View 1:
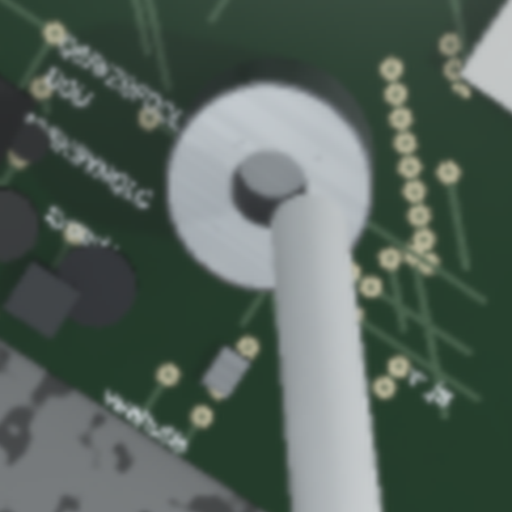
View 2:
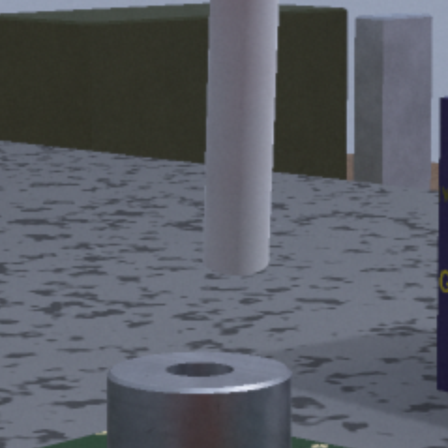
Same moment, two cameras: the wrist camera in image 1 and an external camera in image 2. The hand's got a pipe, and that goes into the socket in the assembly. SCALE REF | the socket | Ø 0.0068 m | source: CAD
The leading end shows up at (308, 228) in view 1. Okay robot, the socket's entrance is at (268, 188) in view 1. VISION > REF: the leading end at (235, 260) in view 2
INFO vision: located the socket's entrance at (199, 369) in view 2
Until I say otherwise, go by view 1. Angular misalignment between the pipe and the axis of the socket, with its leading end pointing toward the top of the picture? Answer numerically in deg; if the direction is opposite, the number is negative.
+17
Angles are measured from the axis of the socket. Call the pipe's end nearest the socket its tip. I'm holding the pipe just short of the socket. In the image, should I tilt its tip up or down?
Down
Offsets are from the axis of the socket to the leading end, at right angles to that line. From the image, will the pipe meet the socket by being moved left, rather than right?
Yes
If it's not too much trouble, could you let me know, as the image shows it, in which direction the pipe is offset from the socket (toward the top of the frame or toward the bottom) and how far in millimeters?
Toward the bottom of the frame, 1.4 mm
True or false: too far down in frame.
True
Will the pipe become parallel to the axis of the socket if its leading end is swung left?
No
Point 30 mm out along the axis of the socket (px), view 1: (255, 253)
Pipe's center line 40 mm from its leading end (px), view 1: (332, 477)
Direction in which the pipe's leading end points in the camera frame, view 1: [-0.05, -0.61, 0.79]
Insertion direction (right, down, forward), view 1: [0.01, -0.35, 0.93]
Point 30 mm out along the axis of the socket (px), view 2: (199, 68)
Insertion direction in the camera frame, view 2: [-0.01, 0.99, 0.11]
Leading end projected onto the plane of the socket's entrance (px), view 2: (235, 373)
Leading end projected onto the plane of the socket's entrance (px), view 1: (311, 204)
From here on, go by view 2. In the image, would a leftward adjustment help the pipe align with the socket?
Yes
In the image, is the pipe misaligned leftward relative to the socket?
No
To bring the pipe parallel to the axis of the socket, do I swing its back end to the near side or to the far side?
Far side
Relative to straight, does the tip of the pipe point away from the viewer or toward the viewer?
away
